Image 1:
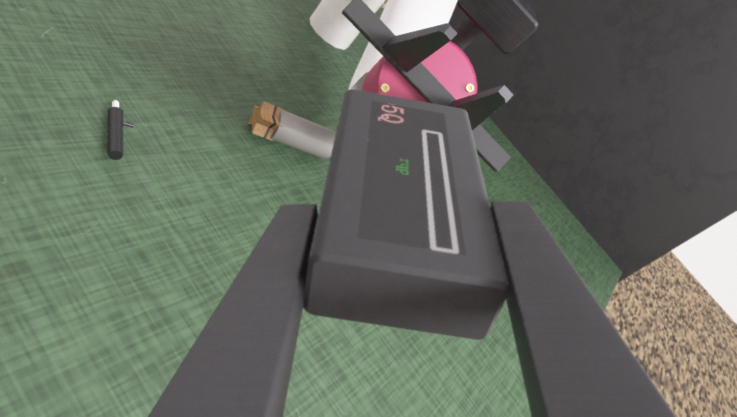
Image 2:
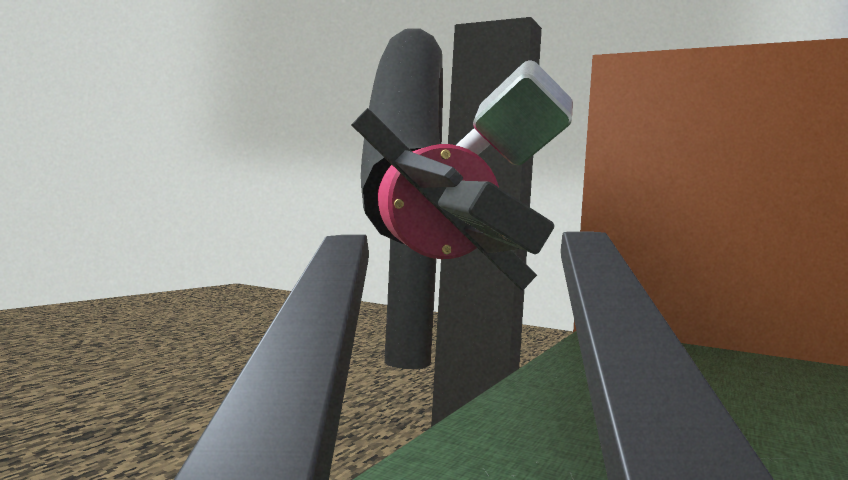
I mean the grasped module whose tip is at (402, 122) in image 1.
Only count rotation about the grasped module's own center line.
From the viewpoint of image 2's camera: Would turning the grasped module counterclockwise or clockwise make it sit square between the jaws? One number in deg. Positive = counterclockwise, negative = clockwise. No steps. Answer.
-12.3
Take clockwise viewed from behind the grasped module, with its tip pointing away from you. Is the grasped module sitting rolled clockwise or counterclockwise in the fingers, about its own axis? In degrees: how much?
clockwise, 12.3 degrees
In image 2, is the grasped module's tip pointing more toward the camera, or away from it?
toward
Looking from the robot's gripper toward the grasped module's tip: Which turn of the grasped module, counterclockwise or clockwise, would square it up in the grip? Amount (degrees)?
counterclockwise, 12.3 degrees
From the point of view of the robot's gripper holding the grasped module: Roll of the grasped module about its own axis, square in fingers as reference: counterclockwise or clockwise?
clockwise
